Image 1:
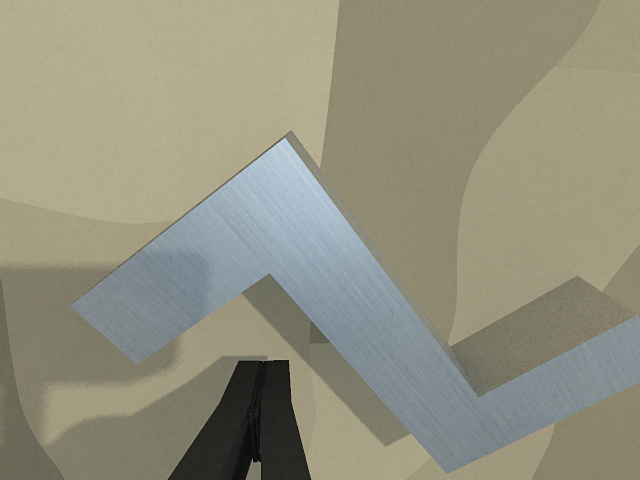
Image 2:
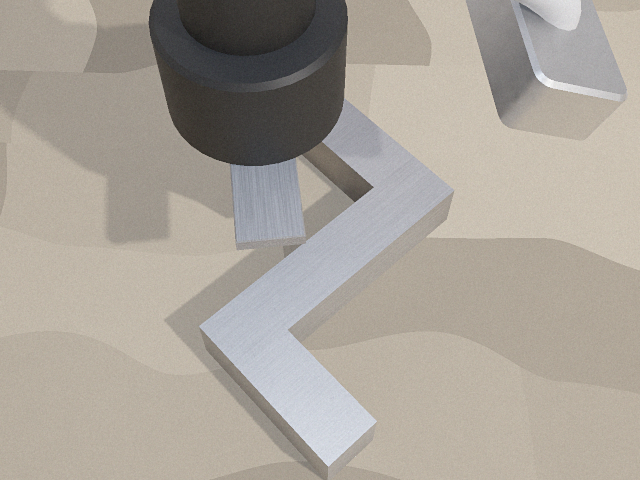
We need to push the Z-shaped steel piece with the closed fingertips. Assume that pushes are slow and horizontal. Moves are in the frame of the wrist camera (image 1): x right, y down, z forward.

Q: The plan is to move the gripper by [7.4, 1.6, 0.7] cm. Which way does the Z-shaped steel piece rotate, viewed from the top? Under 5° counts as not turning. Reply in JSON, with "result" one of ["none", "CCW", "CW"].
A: {"result": "CCW"}

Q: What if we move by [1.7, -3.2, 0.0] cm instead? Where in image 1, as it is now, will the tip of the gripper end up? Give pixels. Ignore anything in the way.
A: [314, 290]

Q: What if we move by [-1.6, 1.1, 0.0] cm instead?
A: [217, 414]

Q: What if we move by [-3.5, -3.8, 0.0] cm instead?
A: [165, 273]
